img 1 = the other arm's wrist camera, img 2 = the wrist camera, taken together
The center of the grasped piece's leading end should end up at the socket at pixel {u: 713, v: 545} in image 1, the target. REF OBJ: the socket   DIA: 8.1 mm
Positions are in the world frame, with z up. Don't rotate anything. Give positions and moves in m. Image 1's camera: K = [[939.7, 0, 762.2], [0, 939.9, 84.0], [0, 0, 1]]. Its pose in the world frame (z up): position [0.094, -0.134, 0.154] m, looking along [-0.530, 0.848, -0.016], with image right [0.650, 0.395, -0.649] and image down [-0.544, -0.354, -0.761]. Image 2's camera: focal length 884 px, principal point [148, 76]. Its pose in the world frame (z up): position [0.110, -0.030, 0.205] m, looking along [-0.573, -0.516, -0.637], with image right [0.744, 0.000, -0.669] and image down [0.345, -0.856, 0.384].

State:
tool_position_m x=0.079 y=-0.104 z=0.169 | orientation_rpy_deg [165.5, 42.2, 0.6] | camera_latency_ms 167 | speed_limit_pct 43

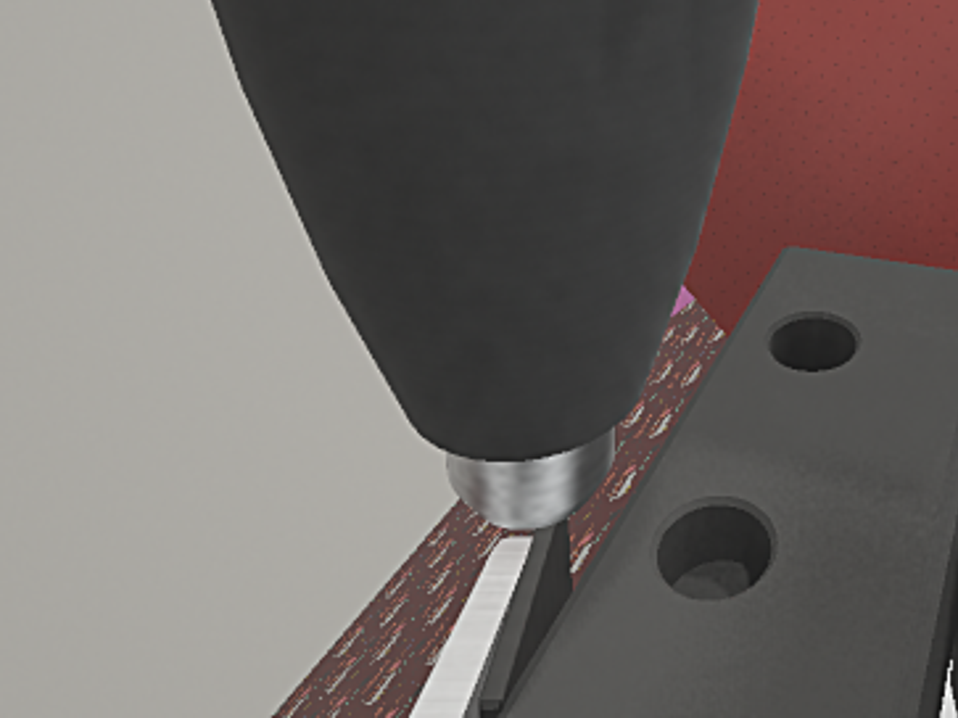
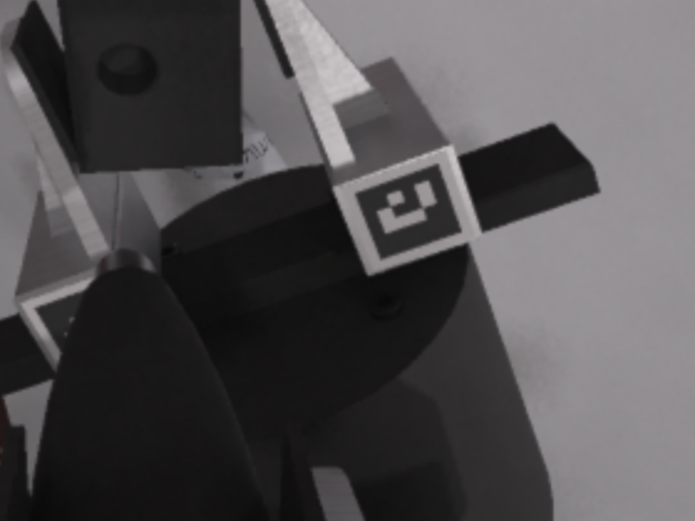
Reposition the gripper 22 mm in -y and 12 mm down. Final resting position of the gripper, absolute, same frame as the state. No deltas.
x=0.079 y=-0.126 z=0.157
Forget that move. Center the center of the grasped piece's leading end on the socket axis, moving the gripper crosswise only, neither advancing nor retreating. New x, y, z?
x=0.079 y=-0.088 z=0.169
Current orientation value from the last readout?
[165.5, 42.2, 0.6]
